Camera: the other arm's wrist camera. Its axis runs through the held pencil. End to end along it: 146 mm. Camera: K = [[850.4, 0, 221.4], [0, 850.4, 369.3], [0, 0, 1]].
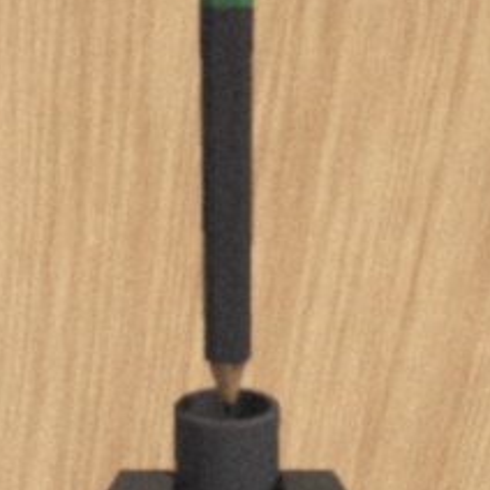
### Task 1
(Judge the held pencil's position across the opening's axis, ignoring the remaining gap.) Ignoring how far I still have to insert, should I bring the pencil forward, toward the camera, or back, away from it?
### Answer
I should bring it back.

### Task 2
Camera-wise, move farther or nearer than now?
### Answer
Farther

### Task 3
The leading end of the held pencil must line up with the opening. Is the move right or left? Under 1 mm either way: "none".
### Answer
none

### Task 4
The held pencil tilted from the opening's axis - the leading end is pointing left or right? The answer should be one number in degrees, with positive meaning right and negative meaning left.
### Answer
0

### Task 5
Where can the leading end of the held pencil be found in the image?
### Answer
(227, 414)

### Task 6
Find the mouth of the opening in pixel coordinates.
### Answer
(226, 404)

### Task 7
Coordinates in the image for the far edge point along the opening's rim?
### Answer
(226, 388)

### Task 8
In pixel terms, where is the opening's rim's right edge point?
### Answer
(271, 404)

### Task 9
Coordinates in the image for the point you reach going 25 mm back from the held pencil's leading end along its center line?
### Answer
(227, 265)

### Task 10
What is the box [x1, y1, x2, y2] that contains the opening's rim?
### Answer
[182, 388, 271, 420]

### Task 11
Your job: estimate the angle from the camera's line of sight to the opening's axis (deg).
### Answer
69

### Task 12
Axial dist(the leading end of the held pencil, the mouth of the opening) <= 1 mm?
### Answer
yes

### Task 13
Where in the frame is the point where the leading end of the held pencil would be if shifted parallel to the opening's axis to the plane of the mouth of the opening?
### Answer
(227, 414)

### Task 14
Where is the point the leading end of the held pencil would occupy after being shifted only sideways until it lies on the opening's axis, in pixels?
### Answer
(226, 403)
